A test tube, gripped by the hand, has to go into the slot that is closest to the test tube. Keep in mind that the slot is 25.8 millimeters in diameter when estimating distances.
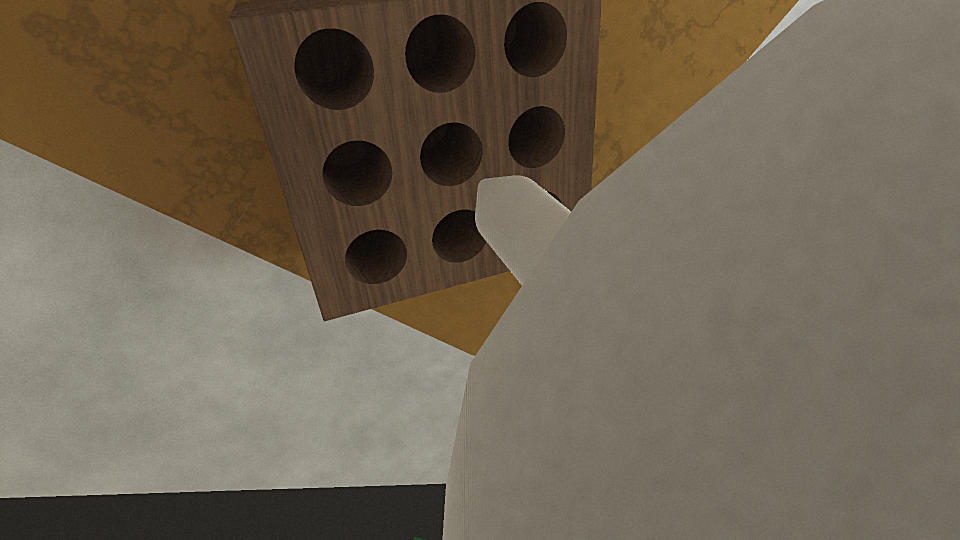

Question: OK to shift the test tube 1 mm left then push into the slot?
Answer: Yes. It's already straight, so go ahead.
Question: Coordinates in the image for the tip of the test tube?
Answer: (485, 186)
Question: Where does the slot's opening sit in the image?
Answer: (451, 155)
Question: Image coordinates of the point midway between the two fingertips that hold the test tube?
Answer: (604, 303)
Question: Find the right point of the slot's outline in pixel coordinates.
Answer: (482, 151)
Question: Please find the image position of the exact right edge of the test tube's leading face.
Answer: (493, 185)
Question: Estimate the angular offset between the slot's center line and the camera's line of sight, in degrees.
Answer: 25.5°
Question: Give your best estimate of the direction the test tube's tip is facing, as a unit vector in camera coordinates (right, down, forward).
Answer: [-0.35, -0.50, 0.79]
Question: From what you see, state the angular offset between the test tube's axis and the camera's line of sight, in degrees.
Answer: 30.8°
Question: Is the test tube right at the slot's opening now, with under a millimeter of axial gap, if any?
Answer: no
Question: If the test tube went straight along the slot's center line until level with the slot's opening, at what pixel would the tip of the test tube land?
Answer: (454, 154)
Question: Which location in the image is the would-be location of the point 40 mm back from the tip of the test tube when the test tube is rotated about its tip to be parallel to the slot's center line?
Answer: (537, 239)
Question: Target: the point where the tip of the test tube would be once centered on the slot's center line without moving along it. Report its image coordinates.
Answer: (482, 187)
